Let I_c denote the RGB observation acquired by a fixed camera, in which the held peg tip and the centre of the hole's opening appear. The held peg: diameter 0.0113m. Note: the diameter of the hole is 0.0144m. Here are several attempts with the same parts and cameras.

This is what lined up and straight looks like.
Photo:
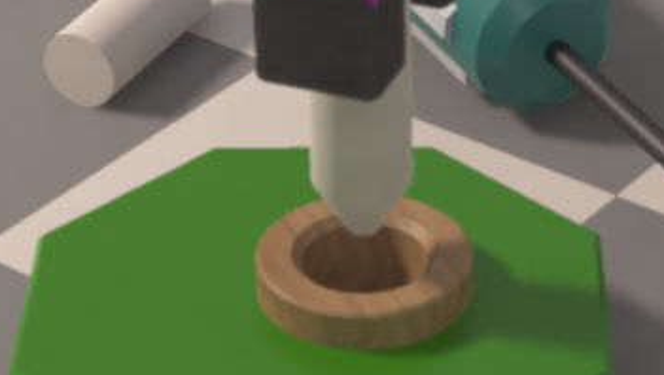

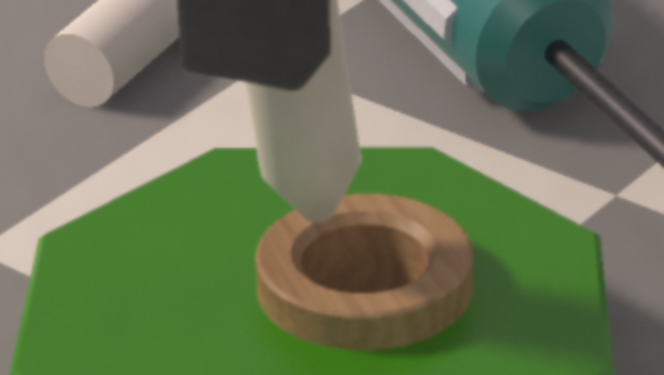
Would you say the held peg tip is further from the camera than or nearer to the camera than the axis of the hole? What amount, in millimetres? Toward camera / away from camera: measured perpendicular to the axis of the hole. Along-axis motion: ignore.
further, 1 mm

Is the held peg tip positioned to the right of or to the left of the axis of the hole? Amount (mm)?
left, 5 mm

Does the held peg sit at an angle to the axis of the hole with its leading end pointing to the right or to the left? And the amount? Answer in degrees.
right, 6 deg

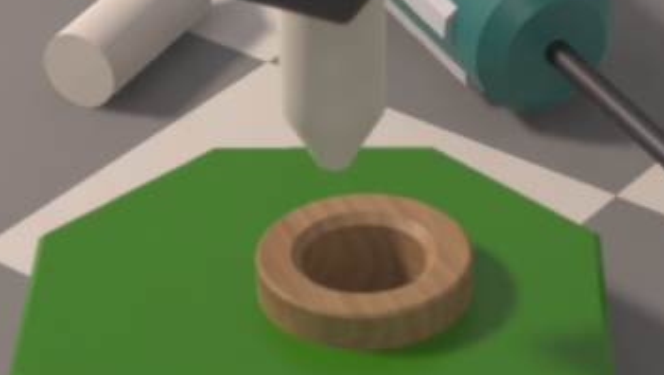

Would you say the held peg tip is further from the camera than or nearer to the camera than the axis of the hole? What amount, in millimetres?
nearer, 5 mm

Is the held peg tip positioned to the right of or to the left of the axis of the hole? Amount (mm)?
left, 3 mm

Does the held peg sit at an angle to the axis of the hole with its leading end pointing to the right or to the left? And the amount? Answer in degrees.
left, 1 deg

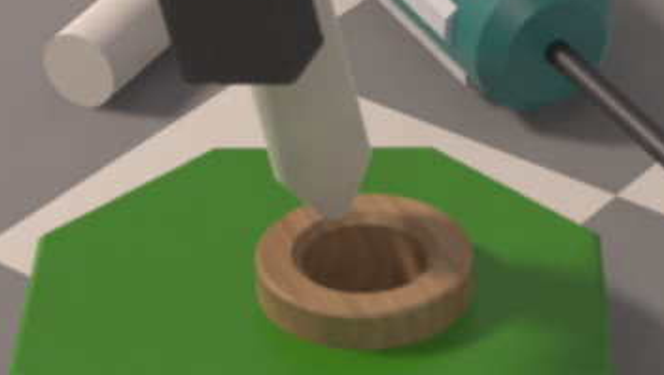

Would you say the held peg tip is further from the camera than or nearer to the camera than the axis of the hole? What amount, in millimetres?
further, 5 mm

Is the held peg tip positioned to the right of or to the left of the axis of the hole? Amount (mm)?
left, 3 mm

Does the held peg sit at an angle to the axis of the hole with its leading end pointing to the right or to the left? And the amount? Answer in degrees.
right, 12 deg
